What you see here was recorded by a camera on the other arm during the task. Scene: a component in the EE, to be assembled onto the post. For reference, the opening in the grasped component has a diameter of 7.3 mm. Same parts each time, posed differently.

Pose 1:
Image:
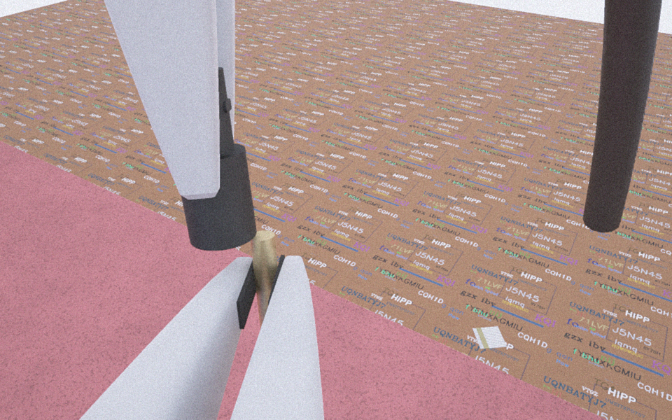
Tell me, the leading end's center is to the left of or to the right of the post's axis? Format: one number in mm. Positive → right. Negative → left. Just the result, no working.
-10.7
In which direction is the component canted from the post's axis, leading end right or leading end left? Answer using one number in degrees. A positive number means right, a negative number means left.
1.6
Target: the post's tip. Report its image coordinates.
(262, 235)
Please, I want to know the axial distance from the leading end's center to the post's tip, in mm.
0.4 mm

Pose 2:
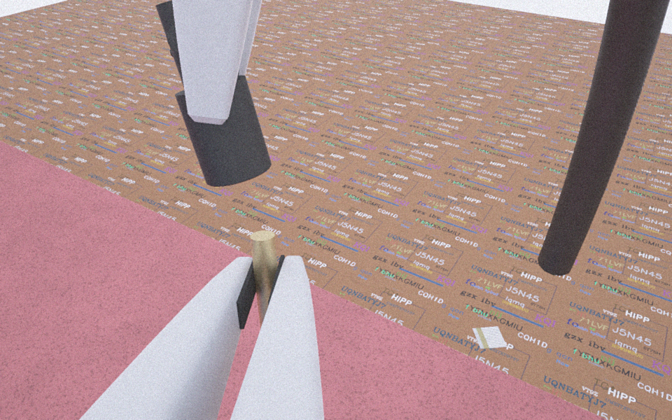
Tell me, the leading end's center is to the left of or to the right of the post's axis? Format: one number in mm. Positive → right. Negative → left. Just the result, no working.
-4.5
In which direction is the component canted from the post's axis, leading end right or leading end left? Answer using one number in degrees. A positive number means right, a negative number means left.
11.1
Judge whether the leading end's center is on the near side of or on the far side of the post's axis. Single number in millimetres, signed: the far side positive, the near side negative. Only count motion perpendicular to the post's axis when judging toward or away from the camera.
3.8
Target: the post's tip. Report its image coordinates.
(262, 235)
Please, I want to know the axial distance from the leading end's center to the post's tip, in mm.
17.8 mm

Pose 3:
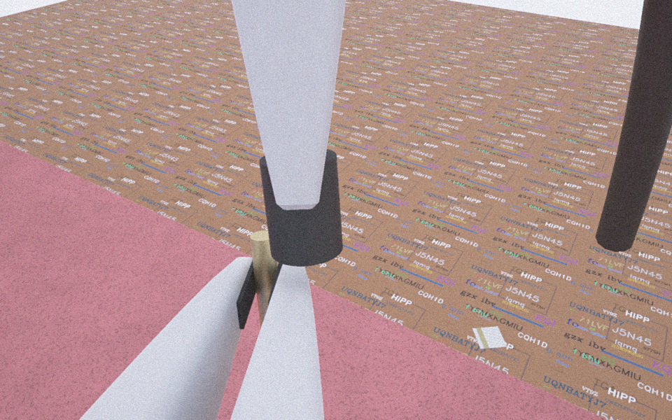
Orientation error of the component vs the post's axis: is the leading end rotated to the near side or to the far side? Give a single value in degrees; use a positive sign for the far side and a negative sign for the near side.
-1.1
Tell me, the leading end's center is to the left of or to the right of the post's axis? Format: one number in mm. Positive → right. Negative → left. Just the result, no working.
11.7
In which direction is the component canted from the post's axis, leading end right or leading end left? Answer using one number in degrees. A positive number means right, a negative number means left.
1.5
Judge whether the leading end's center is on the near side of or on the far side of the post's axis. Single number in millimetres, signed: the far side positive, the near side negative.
-15.5
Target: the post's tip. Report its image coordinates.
(262, 235)
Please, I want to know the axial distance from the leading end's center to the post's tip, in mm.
1.6 mm

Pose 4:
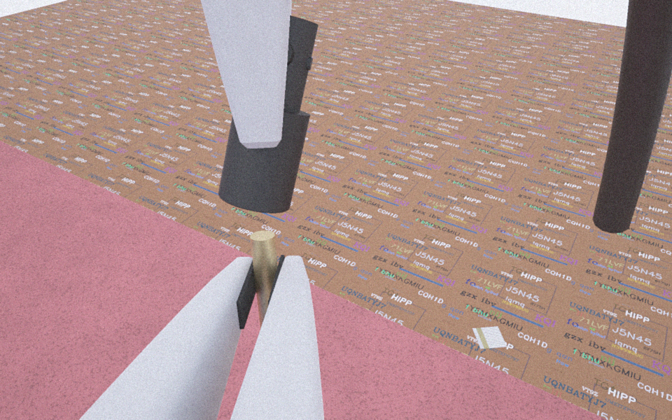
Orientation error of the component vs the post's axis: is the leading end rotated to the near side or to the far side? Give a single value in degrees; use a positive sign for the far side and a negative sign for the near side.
-4.0
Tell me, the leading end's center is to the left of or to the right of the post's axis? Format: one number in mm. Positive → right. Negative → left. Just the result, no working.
-1.2
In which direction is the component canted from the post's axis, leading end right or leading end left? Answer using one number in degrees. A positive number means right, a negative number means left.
-16.5
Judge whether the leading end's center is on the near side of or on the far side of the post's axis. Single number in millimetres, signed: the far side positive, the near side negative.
-8.7
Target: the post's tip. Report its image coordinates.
(262, 235)
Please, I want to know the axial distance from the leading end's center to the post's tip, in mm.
13.8 mm

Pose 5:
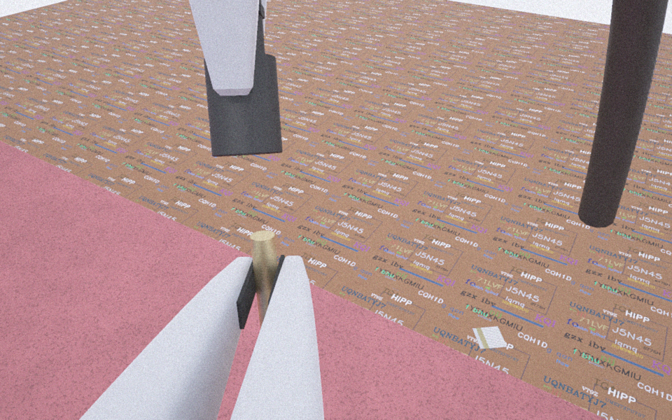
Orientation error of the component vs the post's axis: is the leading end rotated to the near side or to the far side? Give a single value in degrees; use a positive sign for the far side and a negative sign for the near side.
-15.9
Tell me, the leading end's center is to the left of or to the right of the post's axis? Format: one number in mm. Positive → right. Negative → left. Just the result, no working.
-1.7
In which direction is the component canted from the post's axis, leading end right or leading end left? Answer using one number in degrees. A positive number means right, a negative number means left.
-1.5
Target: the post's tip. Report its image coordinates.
(262, 235)
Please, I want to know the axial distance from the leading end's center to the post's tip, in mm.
23.9 mm
